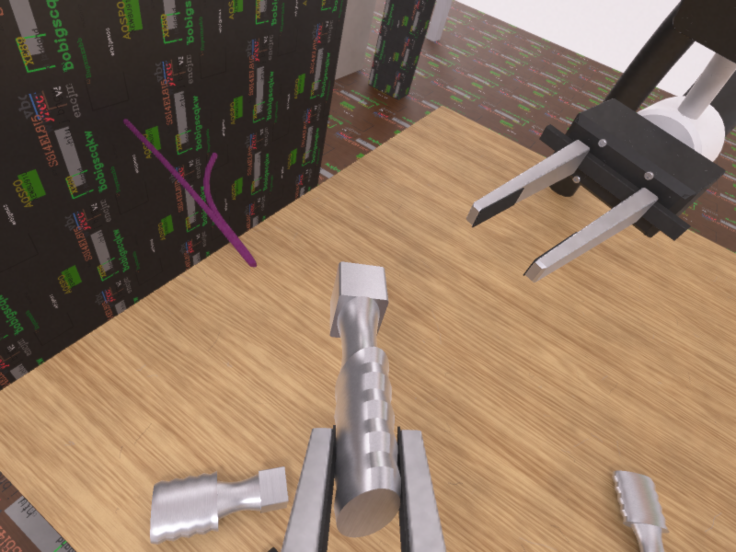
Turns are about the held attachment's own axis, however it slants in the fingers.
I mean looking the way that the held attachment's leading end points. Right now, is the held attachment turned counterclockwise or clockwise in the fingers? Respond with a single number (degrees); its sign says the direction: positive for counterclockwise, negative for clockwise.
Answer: -12

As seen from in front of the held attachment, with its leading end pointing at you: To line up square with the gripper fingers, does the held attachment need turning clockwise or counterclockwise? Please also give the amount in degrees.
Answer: 12 degrees clockwise

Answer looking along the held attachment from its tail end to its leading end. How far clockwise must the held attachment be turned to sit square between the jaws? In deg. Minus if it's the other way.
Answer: -12
